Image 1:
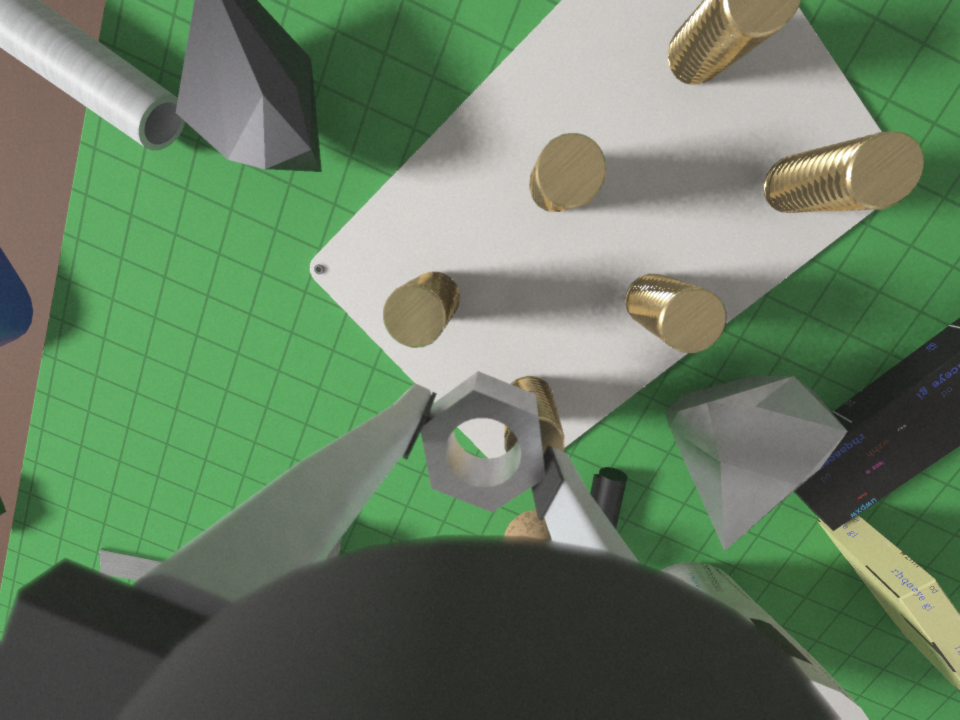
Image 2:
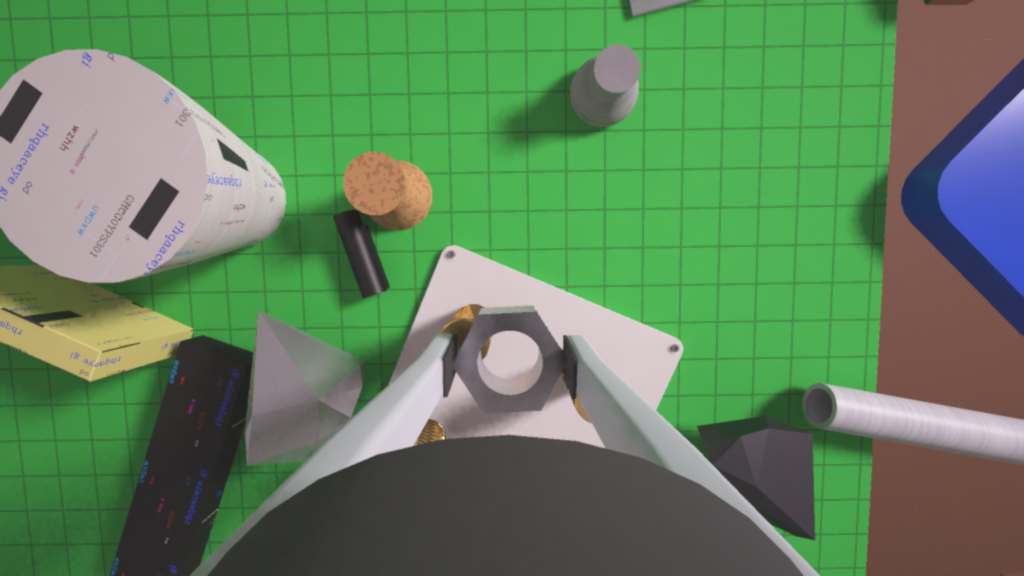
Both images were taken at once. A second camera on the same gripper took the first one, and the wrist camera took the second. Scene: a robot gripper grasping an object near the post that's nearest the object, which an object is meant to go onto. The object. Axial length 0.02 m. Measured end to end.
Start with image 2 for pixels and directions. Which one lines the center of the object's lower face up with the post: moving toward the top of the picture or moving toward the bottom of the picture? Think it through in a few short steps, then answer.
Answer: Leading end at (509, 350), post at (463, 344)
Gap along the axis ≈ 7.1 mm
Pushed straight on, it lands at (509, 347)
Its miss has a component of 3.0 px toward the bottom of the picture
Scale that way ≈ 2.2 px/mm
Offset = 3.0 / 2.2 = 1.4 mm
Answer: Up

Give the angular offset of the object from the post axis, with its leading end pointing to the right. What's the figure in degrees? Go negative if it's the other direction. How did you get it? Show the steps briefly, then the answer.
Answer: Leading end at (509, 350)
20 mm back along its center line: (510, 362)
If it were straight, that would be at (509, 363)
The difference has a component of 0.3 px to the right
At about 2.62 px/mm, that's 0.3 / 2.62 = 0.1 mm
Its back end leans asin(0.1 / 20) = 0° that way
Answer: 0

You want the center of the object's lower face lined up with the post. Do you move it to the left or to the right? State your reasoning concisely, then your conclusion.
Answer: Leading end at (509, 350), post at (463, 344)
Gap along the axis ≈ 7.1 mm
Pushed straight on, it lands at (509, 347)
Its miss has a component of 46.6 px to the right
Scale that way ≈ 2.23 px/mm
Offset = 46.6 / 2.23 = 20.9 mm
Answer: Left
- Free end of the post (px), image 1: (534, 445)
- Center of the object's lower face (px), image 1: (486, 427)
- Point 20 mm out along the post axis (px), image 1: (537, 470)
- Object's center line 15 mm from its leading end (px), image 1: (484, 446)
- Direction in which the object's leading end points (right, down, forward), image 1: [0.06, -0.28, 0.96]
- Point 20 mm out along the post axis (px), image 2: (457, 355)
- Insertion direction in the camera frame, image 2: [0.00, -0.08, 1.00]
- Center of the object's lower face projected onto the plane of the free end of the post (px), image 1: (487, 420)

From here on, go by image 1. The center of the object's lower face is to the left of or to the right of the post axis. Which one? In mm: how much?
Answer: Left, 18.1 mm

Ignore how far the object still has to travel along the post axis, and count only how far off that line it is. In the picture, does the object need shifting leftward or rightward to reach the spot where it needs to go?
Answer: It needs shifting rightward.
